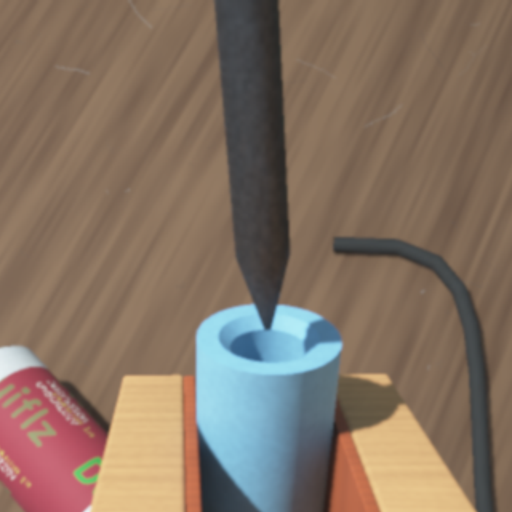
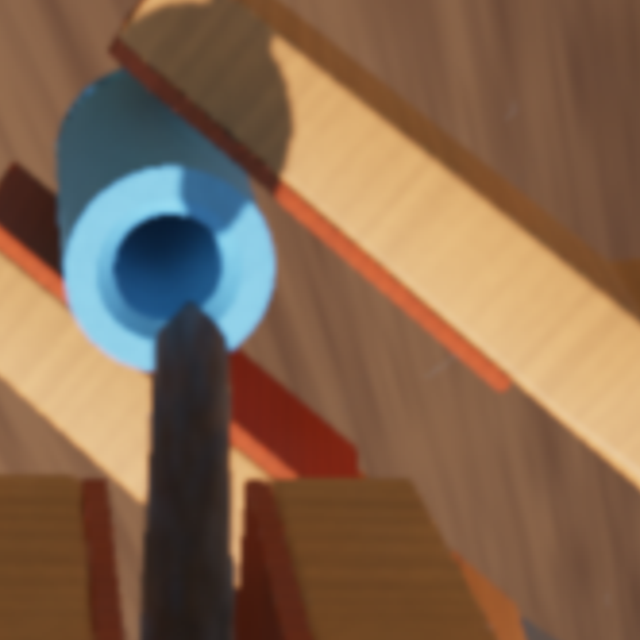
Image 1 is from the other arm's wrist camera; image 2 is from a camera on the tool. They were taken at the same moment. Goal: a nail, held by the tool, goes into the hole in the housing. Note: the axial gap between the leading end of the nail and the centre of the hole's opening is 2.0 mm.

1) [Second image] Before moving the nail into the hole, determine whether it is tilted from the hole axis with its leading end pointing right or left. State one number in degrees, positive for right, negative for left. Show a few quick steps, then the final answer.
Leading end at (191, 305)
30 mm back along its center line: (188, 518)
If it were straight, that would be at (233, 480)
The difference has a component of 51.9 px left
At about 18.54 px/mm, that's 51.9 / 18.54 = 2.8 mm
Its tail end leans asin(2.8 / 30) = 5° that way, so its leading end points right
So: 5

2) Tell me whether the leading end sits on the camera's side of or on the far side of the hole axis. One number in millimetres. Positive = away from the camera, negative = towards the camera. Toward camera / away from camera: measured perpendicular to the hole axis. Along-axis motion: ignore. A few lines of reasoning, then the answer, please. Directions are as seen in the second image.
The second image: leading end at (191, 305), hole at (169, 272)
The first image: leading end at (267, 328), hole at (269, 337)
Let g be the gap along the axis, d the offset away from the second image's camera, and s the offset to the right in the second image
s ≈ 0.9 mm
In the second image it looks 2.4 mm out along the axis: 0.3 g + 0.95 d - 0.01 s = 2.4
In the first image it looks 0.8 mm out along the axis: 0.88 g - 0.41 d - 0.24 s = 0.8
Solving: g = 2.0 mm, d = 1.9 mm
So: 1.9

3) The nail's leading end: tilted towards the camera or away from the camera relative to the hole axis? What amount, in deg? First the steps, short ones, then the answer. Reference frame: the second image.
Leading end at (191, 305)
30 mm back along its center line: (188, 518)
If it were straight, that would be at (233, 480)
The difference has a component of 27.0 px away from the camera
At about 16.95 px/mm, that's 27.0 / 16.95 = 1.6 mm
Its tail end leans asin(1.6 / 30) = 3° that way, so its leading end points towards the camera
So: towards, 3 degrees

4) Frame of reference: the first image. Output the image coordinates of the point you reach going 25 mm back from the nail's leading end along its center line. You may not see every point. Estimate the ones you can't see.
(248, 33)

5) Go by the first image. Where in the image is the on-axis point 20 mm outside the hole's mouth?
(281, 120)

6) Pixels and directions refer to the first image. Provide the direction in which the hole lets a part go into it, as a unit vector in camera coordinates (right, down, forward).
[-0.01, 0.80, 0.60]

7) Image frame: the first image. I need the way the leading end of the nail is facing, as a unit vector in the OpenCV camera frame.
[0.10, 0.80, 0.59]

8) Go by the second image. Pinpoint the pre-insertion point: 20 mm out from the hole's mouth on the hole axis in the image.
(192, 376)

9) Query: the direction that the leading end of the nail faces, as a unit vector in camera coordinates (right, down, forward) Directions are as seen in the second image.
[0.08, -0.56, 0.82]

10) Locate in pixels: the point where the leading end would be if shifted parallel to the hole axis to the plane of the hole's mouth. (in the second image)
(189, 295)

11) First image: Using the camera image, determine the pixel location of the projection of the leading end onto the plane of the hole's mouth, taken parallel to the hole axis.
(266, 348)
